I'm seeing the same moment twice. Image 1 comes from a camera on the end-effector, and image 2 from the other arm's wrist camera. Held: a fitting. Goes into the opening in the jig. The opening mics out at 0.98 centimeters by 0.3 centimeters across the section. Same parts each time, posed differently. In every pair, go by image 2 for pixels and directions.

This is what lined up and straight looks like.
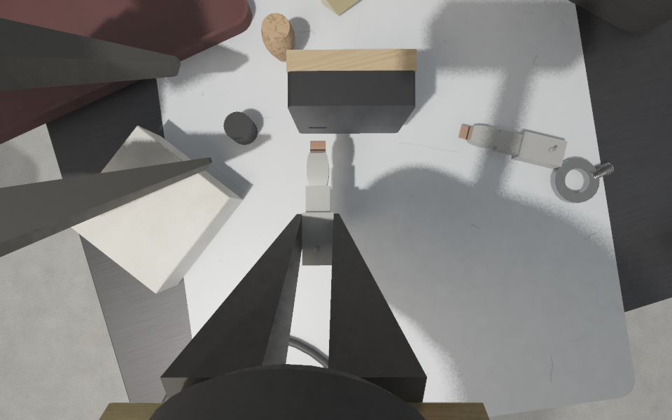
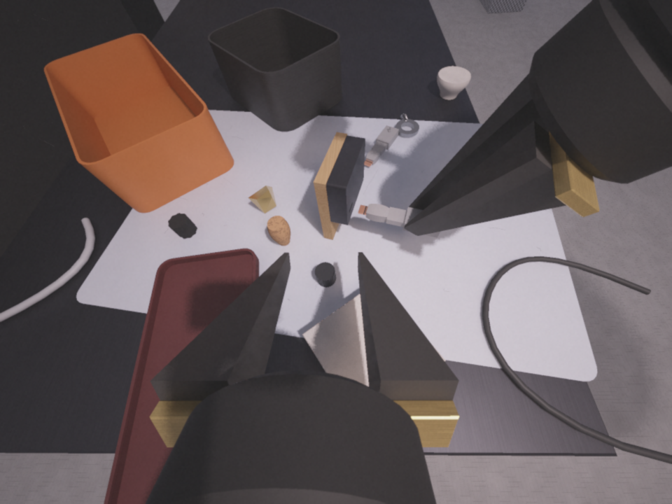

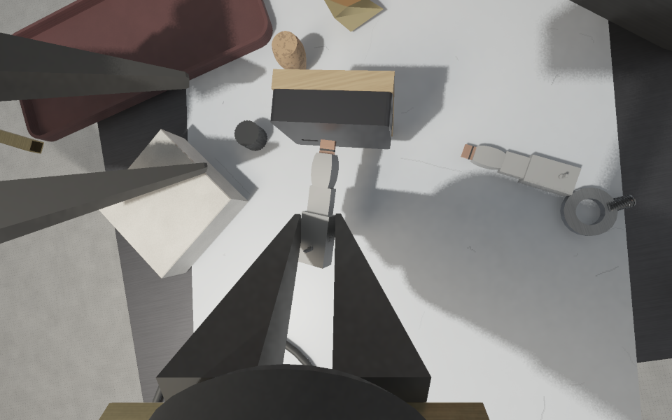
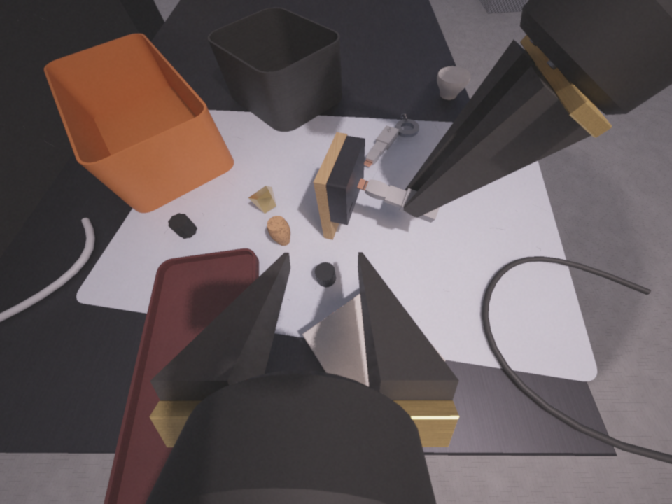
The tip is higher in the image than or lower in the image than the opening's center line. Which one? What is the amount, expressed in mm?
21.0 mm higher
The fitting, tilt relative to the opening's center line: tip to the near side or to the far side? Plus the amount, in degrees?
5.0° to the near side
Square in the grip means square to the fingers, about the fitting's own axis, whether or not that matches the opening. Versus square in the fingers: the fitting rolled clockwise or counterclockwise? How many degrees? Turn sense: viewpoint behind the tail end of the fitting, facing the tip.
26.9° counterclockwise
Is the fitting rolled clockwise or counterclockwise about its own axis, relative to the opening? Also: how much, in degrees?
16.7° counterclockwise
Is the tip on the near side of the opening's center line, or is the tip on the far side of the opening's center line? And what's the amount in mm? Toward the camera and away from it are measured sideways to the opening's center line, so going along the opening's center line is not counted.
2.9 mm to the near side
